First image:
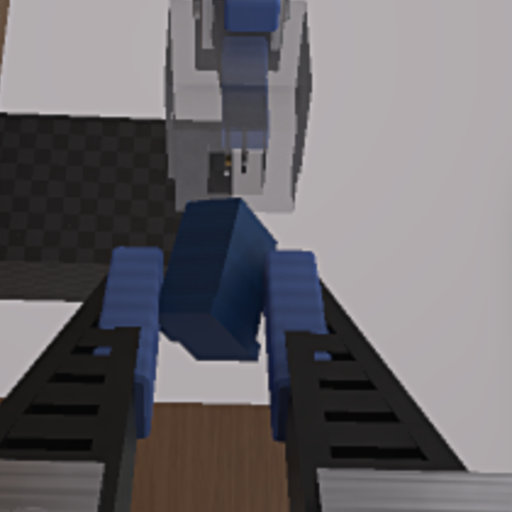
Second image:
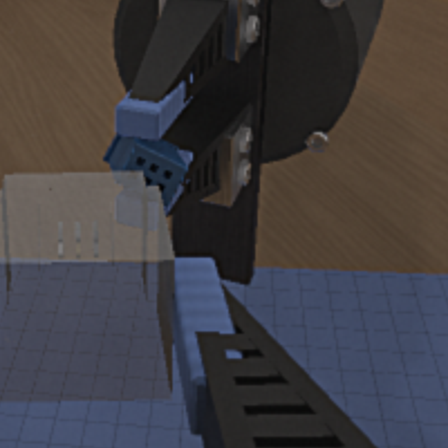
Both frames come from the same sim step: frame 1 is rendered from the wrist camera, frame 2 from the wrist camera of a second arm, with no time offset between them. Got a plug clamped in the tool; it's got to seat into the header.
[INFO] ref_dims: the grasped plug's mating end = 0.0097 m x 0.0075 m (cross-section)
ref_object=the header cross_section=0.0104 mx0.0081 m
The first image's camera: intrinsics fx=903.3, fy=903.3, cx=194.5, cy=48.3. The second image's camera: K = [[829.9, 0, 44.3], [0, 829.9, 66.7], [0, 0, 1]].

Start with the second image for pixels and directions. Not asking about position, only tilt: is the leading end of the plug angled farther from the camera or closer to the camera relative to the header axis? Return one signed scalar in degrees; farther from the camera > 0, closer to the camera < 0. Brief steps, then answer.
Leading end at (152, 175)
10 mm back along its center line: (143, 159)
If it were straight, that would be at (146, 148)
The difference has a component of 10.7 px farther from the camera
At about 5.07 px/mm, that's 10.7 / 5.07 = 2.1 mm
Its rear end leans asin(2.1 / 10) = 12° that way, so its leading end points closer to the camera
Final answer: -12
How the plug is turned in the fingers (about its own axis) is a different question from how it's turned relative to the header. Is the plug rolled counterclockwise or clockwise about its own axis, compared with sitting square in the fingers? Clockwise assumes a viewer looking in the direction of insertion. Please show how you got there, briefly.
Across its leading end, its midline runs from (141, 195) to (163, 155)
Square in the fingers, that would run from (152, 197) to (151, 153)
So it's rolled about 29° counterclockwise
Final answer: Counterclockwise
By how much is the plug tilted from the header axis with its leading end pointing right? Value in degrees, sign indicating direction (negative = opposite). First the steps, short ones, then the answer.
Leading end at (152, 175)
10 mm back along its center line: (143, 159)
If it were straight, that would be at (146, 148)
The difference has a component of 3.9 px left
At about 5.72 px/mm, that's 3.9 / 5.72 = 0.7 mm
Its rear end leans asin(0.7 / 10) = 4° that way, so its leading end points right
Final answer: 4
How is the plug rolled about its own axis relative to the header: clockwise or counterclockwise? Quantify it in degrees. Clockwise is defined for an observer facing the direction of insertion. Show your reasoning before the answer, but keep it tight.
Across its leading end, its midline runs from (141, 195) to (163, 155)
Matched to the header, that would run from (152, 197) to (152, 153)
So it's rolled about 29° counterclockwise
Final answer: 29° counterclockwise
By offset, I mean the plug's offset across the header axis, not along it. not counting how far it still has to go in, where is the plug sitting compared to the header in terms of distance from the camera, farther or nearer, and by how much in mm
farther, 2.0 mm
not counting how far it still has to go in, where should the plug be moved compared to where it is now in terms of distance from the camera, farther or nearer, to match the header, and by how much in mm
nearer, 2.0 mm
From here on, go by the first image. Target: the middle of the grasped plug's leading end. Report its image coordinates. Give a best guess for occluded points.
(233, 220)
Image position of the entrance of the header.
(236, 174)
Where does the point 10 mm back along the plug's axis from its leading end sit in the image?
(213, 296)
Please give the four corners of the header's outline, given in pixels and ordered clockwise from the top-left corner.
(207, 151), (266, 152), (262, 195), (207, 194)
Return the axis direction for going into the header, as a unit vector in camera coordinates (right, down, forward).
[0.03, -0.73, 0.68]
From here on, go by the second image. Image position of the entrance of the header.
(75, 225)
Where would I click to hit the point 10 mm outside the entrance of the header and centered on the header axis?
(74, 191)
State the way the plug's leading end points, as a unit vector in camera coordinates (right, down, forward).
[0.02, 0.15, -0.99]
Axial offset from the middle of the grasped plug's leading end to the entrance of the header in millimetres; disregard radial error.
15.7 mm
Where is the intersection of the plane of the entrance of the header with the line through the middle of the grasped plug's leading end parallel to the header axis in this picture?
(163, 228)
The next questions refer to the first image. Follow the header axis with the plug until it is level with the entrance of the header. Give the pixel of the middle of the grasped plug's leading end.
(232, 117)
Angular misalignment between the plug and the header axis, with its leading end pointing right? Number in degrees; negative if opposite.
13
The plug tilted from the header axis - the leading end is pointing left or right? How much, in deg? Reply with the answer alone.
13° right
